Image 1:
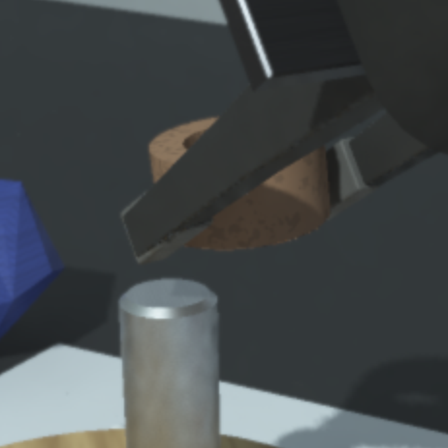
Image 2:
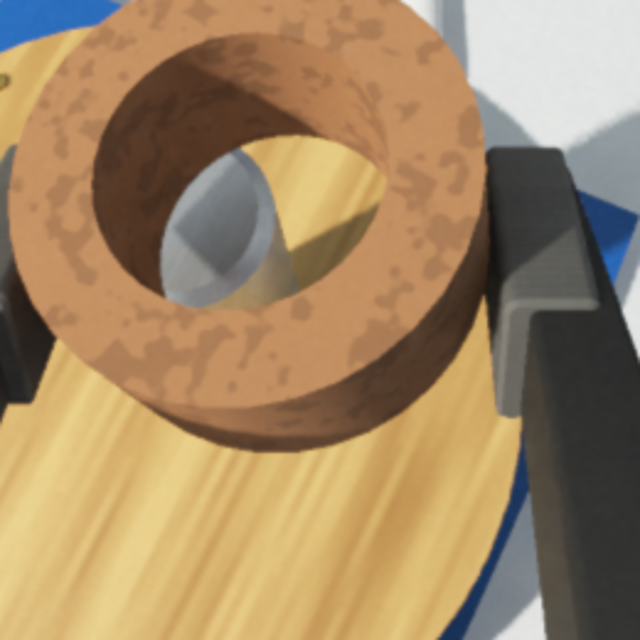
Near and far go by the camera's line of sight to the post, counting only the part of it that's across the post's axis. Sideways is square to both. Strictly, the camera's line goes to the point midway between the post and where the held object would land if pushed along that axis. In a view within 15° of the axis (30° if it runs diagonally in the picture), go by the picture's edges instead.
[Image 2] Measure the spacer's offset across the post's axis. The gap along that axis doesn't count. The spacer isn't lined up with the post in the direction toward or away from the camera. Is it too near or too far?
Too near

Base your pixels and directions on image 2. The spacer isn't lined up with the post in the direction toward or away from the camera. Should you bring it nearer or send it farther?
Farther

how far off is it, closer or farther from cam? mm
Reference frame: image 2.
closer, 18.0 mm

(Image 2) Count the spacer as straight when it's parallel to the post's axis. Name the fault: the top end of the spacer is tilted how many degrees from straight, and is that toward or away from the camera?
3 degrees away from the camera

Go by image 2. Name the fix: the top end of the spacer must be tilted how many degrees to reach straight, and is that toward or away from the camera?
3 degrees toward the camera

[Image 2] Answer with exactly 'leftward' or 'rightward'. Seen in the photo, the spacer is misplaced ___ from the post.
rightward

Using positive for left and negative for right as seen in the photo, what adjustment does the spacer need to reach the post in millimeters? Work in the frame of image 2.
+9.8 mm

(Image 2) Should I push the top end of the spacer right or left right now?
Right

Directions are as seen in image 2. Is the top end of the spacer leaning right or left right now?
Left
